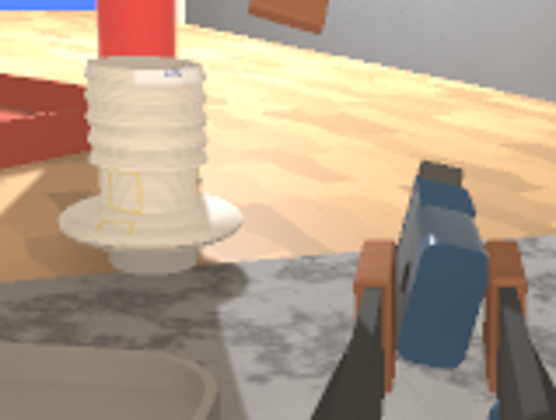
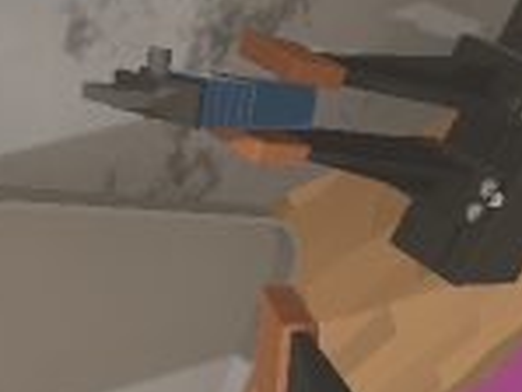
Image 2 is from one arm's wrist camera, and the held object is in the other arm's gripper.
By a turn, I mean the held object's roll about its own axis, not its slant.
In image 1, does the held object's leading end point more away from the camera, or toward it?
Away
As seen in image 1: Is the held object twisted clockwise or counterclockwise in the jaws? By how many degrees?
Clockwise, 15°
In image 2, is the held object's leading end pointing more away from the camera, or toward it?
Toward
